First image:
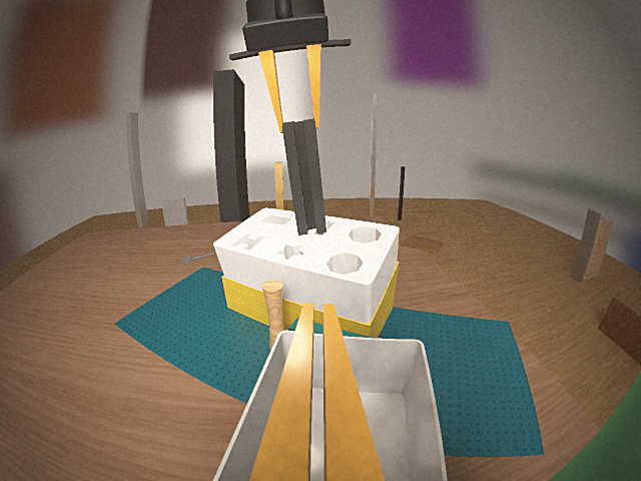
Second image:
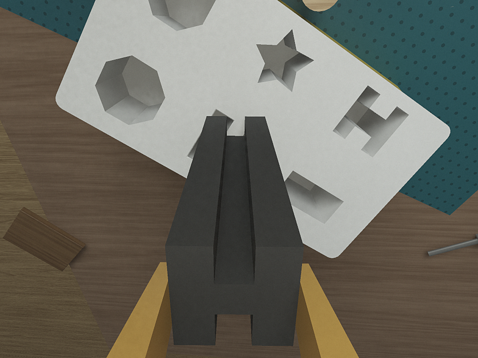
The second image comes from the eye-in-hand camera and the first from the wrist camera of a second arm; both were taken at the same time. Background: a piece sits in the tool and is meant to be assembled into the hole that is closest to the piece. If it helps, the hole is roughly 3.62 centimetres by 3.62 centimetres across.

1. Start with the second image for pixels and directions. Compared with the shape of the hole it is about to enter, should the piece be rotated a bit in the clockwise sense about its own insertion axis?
Yes

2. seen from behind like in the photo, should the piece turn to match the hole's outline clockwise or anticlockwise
clockwise

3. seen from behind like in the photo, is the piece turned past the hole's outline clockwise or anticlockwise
anticlockwise

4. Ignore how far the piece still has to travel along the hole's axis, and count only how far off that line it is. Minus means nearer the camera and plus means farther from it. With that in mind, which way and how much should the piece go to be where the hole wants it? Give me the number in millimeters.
+3.8 mm

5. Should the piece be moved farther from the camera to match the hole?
Yes

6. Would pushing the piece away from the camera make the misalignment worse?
No

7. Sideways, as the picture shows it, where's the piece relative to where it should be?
Too far right

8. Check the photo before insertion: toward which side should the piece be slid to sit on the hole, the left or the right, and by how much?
The left, 6.1 mm
